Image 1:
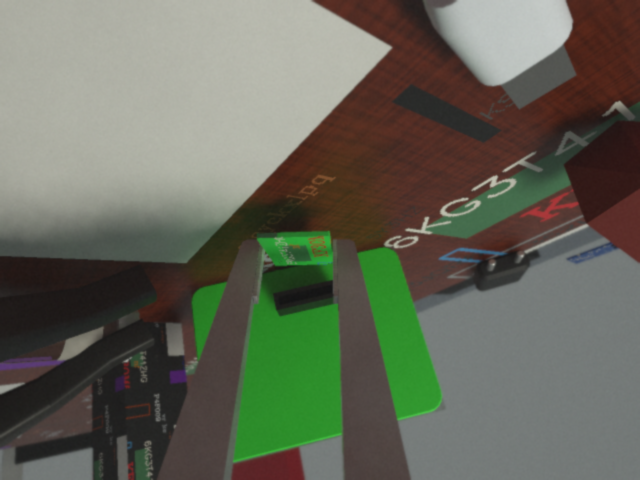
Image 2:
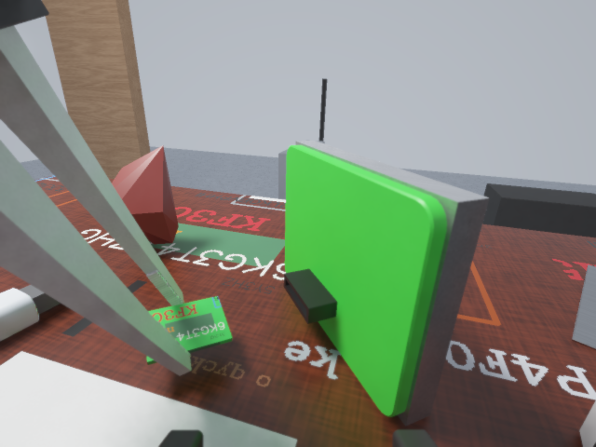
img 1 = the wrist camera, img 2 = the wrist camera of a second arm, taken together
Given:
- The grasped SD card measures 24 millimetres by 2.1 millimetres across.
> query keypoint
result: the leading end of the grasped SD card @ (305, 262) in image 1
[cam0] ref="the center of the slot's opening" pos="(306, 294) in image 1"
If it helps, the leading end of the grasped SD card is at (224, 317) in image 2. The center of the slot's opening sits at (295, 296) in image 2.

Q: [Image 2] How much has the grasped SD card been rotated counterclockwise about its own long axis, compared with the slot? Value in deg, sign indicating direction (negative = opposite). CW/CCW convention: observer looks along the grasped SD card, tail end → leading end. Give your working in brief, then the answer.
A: Across its leading end, its midline runs from (218, 297) to (232, 339)
Matched to the slot, that would run from (218, 302) to (232, 334)
So it's rolled about 13° clockwise
Answer: -13

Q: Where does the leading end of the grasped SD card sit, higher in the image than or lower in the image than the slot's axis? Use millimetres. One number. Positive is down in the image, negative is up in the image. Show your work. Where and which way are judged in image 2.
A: Leading end at (224, 317), slot at (295, 296)
Gap along the axis ≈ 32.3 mm
Pushed straight in, it lands at (293, 301)
Its miss has a component of 4.4 px down in the image
Scale that way ≈ 2.18 px/mm
Offset = 4.4 / 2.18 = 2.0 mm
Answer: +2.0

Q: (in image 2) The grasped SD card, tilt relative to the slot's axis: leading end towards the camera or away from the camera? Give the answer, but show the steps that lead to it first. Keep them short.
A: If it were straight, the grasped SD card would be seen about 84° from end-on
It's seen about 79° from end-on
Its tail end leans 84 - 79 = 5° towards the camera, so its leading end points away from the camera
Answer: away

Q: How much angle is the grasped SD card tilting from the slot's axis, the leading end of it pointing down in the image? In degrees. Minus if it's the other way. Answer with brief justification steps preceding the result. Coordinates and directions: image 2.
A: Leading end at (224, 317)
20 mm back along its center line: (176, 329)
If it were straight, that would be at (176, 328)
The difference has a component of 1.2 px down in the image
At about 2.49 px/mm, that's 1.2 / 2.49 = 0.5 mm
Its tail end leans asin(0.5 / 20) = 1° that way, so its leading end points up in the image
Answer: -1

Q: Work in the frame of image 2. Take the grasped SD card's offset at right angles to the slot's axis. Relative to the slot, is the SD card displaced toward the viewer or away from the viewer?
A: Away from the viewer

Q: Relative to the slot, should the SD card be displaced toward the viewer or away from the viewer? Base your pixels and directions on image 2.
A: Toward the viewer
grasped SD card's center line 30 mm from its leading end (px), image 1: (293, 236)
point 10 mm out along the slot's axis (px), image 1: (304, 288)
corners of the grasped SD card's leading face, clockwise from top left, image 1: (275, 260), (334, 259), (334, 264), (275, 265)
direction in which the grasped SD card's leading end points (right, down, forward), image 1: [0.08, 0.34, 0.94]
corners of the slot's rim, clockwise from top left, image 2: (285, 278), (306, 309), (306, 317), (285, 285)
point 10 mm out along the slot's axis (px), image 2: (274, 301)
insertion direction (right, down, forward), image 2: [0.92, -0.12, 0.36]
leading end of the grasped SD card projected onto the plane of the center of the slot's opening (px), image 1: (308, 284)
